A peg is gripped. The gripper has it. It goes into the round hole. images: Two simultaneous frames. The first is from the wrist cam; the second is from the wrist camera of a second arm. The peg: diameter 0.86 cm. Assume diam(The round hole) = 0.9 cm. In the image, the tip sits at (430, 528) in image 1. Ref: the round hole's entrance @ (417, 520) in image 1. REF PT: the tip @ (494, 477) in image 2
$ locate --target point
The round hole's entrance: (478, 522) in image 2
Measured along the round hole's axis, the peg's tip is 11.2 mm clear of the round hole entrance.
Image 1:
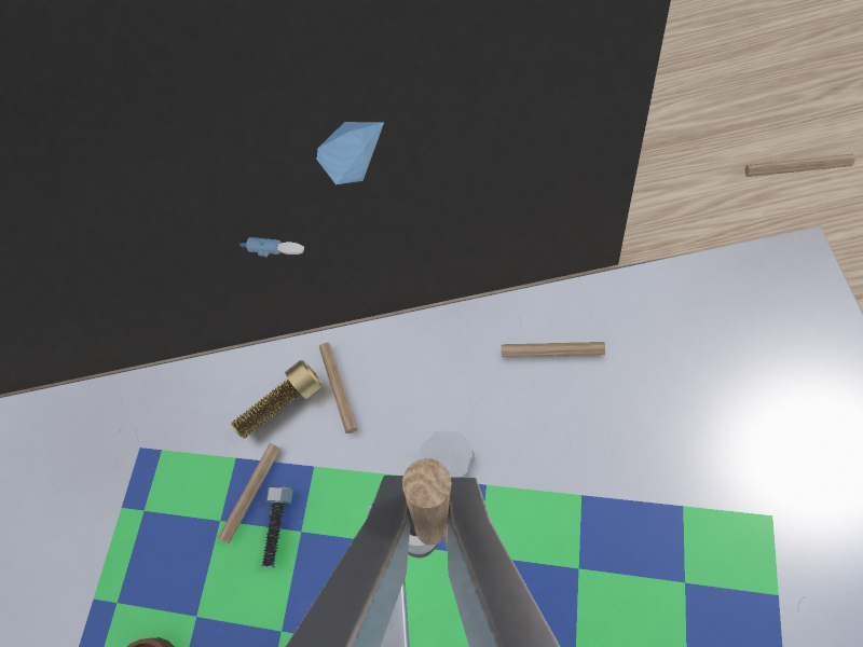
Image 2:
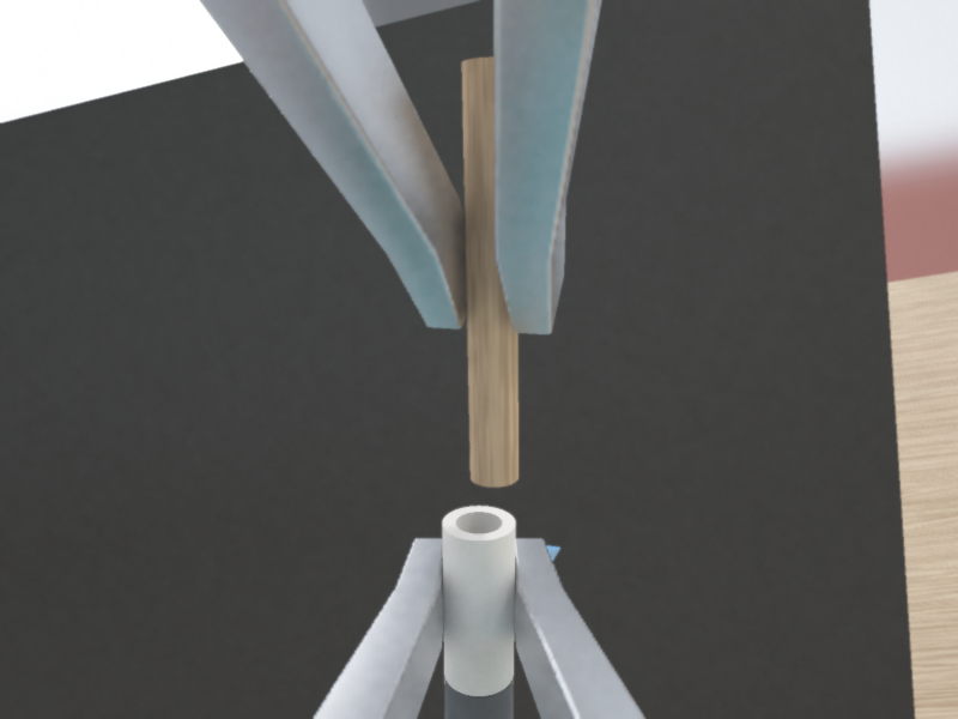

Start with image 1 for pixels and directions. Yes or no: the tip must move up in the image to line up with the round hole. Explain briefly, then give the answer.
Tip at (430, 528), round hole at (417, 520)
Gap along the axis ≈ 11.2 mm
Pushed straight in, it lands at (430, 533)
Its miss has a component of 12.6 px down in the image
Scale that way ≈ 3.52 px/mm
Offset = 12.6 / 3.52 = 3.6 mm
Answer: yes
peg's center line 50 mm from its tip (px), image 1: (428, 500)
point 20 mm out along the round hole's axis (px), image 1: (416, 511)
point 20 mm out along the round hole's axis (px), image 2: (478, 422)
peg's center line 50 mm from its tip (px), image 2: (490, 191)
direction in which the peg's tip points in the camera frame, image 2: [0.02, 0.97, 0.24]
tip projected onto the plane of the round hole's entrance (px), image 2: (494, 534)
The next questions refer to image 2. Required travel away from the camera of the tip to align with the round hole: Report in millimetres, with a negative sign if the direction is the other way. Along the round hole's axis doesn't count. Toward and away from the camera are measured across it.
4.5
